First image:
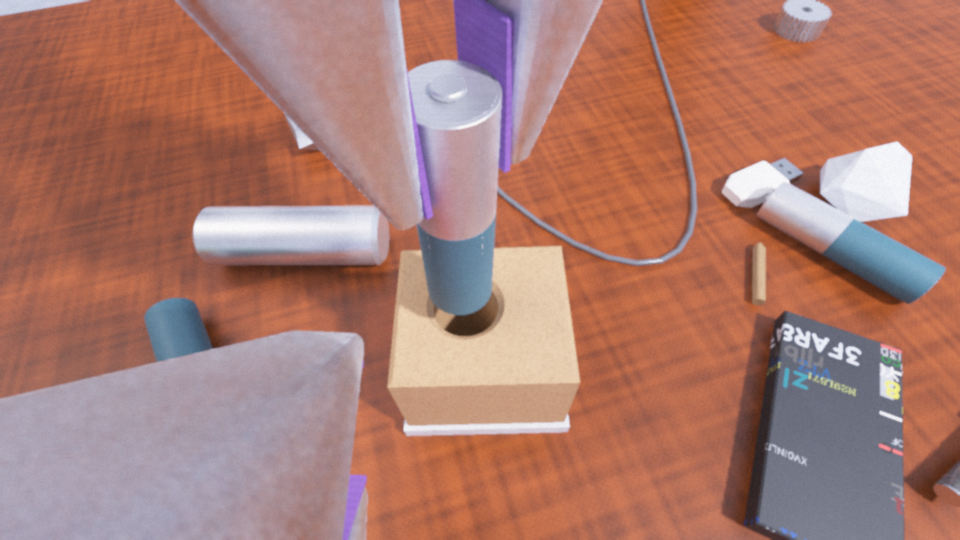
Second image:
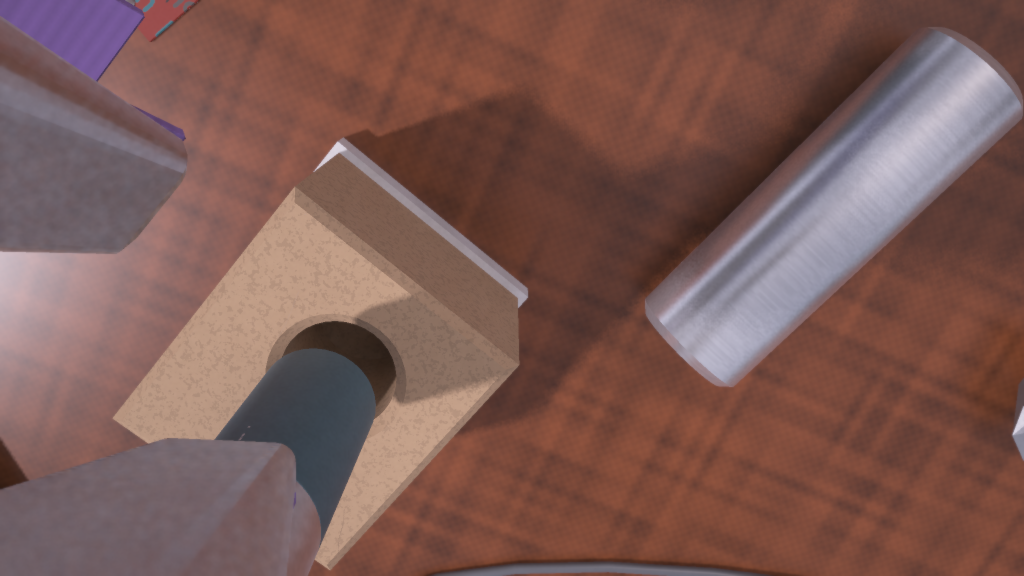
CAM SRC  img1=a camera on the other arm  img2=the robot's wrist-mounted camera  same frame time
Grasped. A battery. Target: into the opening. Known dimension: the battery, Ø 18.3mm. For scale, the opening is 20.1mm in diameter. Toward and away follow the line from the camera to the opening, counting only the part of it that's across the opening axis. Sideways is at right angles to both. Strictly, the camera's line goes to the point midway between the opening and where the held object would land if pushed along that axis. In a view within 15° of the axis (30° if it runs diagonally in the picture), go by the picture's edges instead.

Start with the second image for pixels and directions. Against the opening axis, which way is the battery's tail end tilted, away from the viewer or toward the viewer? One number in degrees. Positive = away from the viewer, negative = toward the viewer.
2
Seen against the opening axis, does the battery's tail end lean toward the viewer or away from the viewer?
Away
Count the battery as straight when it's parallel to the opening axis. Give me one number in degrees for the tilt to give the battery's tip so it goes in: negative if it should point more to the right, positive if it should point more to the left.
+2°
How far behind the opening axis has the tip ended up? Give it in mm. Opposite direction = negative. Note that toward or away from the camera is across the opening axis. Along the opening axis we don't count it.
-1.1
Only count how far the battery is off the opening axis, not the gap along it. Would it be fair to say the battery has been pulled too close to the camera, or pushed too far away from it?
pulled
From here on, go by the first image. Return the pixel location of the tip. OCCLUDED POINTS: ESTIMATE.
(460, 287)
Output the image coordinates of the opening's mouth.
(465, 304)
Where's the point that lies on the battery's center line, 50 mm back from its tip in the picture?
(452, 156)
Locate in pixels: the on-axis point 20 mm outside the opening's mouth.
(461, 267)
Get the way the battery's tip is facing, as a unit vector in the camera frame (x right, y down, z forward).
[0.00, 0.54, 0.84]
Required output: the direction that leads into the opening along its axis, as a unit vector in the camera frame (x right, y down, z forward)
[0.03, 0.56, 0.83]
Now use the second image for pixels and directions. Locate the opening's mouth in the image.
(336, 380)
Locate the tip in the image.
(318, 401)
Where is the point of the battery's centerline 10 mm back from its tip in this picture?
(301, 430)
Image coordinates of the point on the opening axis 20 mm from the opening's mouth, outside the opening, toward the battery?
(310, 433)
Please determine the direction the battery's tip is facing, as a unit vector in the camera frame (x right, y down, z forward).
[0.04, -0.31, 0.95]
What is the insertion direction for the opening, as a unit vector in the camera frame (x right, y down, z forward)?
[0.00, -0.30, 0.95]
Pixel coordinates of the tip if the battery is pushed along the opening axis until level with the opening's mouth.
(333, 372)
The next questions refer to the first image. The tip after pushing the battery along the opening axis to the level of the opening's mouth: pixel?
(462, 307)
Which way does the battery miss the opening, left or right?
left
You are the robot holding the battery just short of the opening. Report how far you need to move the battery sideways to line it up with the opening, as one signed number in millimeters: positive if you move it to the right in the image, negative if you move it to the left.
+1.0 mm
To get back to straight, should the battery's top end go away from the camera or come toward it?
Away
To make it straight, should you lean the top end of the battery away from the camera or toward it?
away
